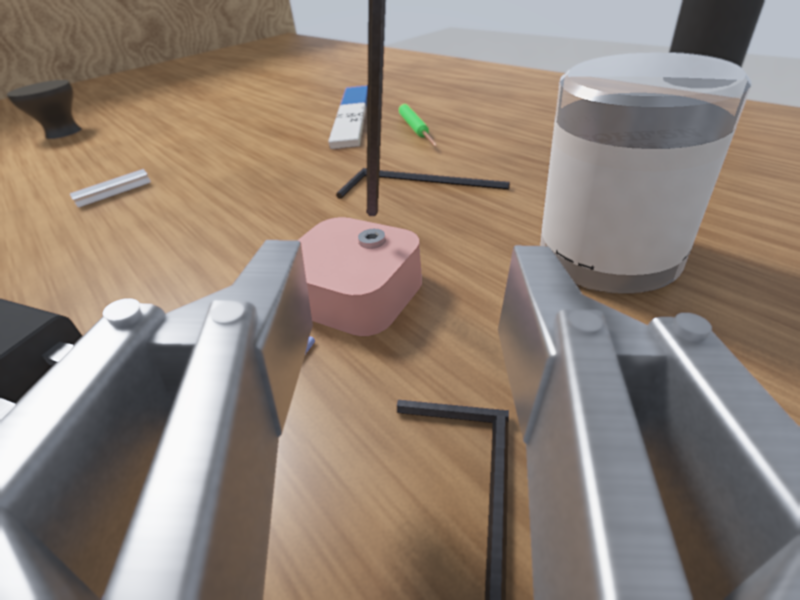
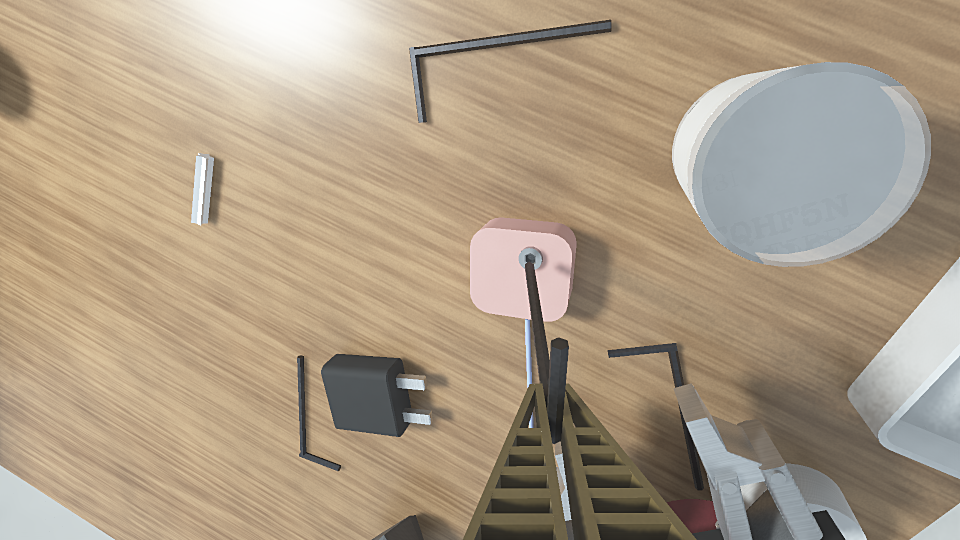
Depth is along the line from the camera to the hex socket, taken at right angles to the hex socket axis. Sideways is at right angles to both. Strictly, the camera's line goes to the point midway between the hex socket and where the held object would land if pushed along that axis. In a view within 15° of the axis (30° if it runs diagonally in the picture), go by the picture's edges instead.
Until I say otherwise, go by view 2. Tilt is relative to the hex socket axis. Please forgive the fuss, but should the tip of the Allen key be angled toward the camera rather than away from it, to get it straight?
No
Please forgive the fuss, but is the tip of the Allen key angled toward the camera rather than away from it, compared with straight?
Yes
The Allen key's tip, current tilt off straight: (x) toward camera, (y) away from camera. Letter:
x
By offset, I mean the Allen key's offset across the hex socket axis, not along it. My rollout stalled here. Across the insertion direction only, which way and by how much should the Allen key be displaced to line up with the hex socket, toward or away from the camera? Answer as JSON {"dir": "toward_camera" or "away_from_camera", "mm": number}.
{"dir": "away_from_camera", "mm": 1.1}
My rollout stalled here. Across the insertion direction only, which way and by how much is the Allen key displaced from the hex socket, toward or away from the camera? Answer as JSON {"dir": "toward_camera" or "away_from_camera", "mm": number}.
{"dir": "toward_camera", "mm": 1.1}
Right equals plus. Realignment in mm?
-1.0 mm
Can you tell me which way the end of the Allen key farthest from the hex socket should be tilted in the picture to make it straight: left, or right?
Left
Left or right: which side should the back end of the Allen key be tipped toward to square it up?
Left
